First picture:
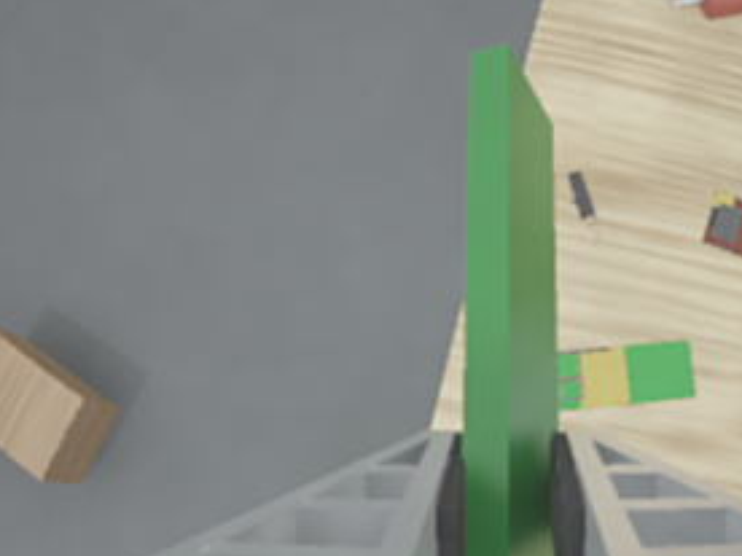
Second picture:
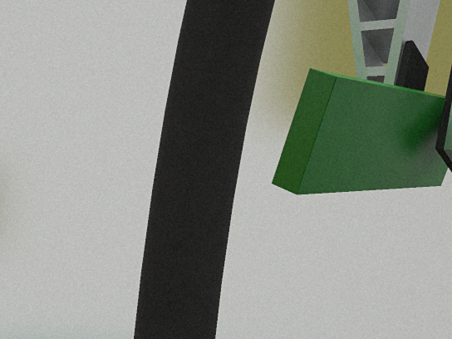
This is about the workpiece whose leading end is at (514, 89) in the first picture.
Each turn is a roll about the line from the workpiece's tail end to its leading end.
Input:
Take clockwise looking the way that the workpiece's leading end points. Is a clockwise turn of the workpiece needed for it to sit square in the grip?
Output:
yes

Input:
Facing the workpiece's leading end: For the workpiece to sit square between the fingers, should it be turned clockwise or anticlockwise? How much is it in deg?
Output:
19° anticlockwise
